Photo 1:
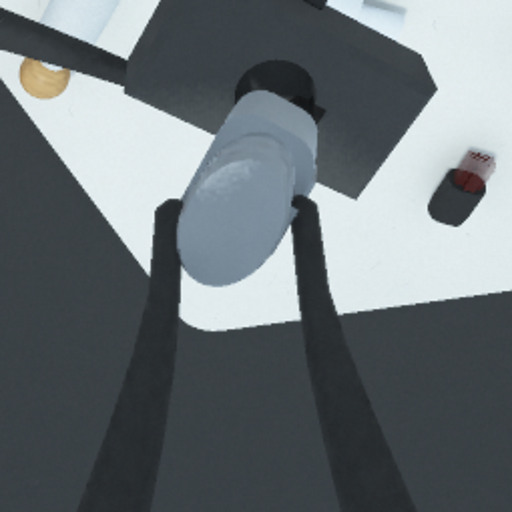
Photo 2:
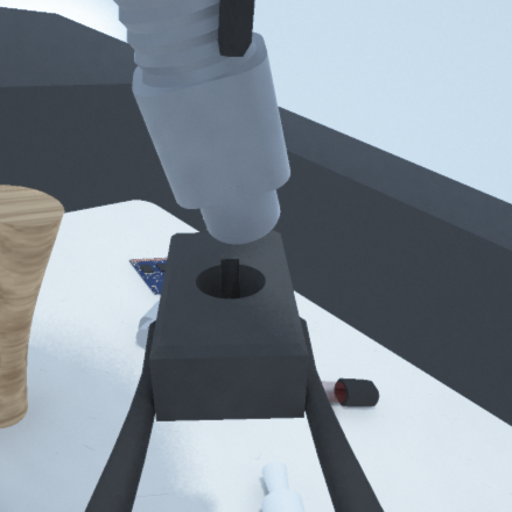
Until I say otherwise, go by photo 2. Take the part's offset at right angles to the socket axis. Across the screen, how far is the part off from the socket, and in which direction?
2.9 mm to the right
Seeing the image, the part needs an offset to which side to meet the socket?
The left
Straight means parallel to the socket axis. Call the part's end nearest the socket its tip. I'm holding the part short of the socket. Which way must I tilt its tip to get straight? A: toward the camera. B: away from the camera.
A
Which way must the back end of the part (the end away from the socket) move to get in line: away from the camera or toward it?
Away from the camera
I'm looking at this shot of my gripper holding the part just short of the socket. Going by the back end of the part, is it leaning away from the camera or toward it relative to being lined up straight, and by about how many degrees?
Toward the camera, 17°
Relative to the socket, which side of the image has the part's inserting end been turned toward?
Right
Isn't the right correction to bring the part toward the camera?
No
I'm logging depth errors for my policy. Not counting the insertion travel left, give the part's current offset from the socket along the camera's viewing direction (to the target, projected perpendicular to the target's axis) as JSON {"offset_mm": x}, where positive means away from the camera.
{"offset_mm": -2.6}
